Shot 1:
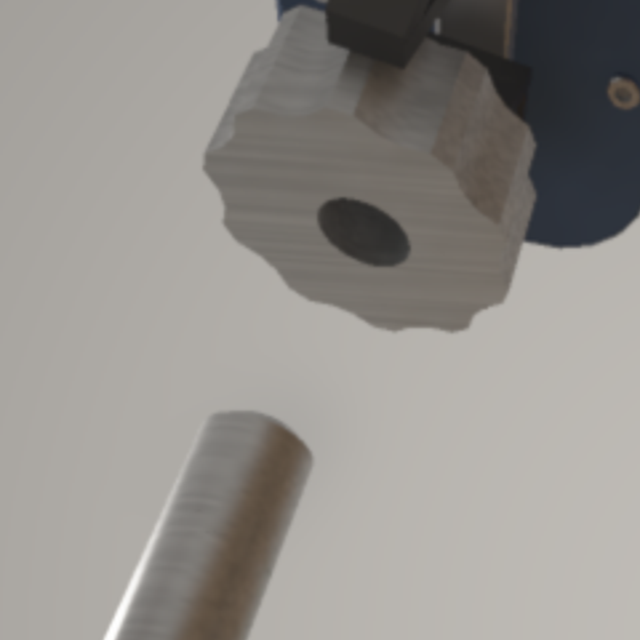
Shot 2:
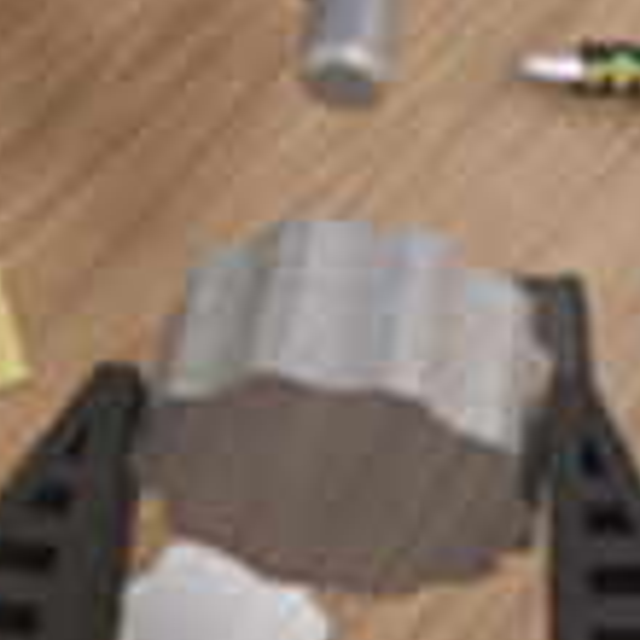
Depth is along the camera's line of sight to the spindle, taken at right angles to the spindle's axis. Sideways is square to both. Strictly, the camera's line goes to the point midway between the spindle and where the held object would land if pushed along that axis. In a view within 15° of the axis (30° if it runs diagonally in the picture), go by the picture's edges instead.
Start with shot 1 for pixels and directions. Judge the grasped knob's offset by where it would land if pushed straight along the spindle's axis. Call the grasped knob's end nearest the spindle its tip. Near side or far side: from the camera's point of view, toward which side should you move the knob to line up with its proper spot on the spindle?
Near side
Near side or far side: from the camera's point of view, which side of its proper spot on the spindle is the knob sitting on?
Far side
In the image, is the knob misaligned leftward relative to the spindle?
No
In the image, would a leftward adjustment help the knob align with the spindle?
Yes
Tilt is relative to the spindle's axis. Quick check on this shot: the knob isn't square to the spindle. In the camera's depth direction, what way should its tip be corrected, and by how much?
Toward the camera, 3°
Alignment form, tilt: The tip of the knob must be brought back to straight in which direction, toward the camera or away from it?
The tip must be brought back 3° toward the camera.
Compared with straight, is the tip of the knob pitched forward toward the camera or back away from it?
The tip is pitched back away from the camera.
